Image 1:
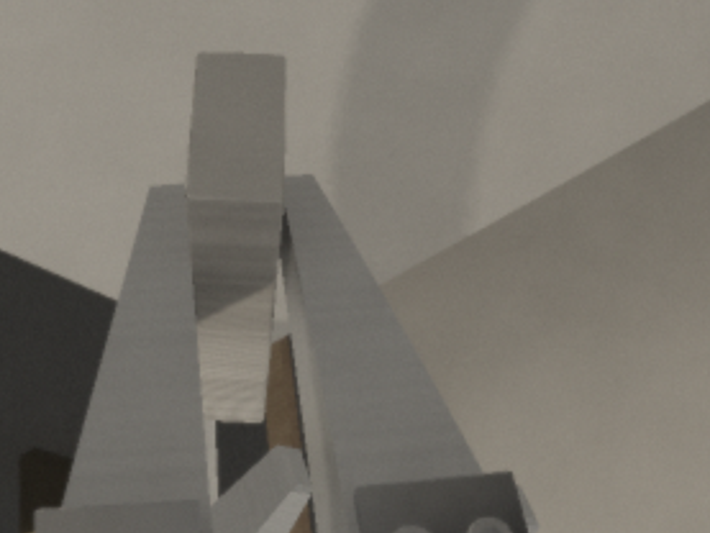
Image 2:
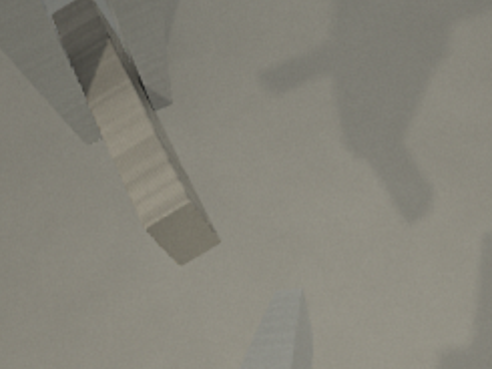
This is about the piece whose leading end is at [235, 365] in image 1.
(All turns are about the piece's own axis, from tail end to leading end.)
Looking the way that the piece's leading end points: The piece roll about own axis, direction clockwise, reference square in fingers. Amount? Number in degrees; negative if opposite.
8
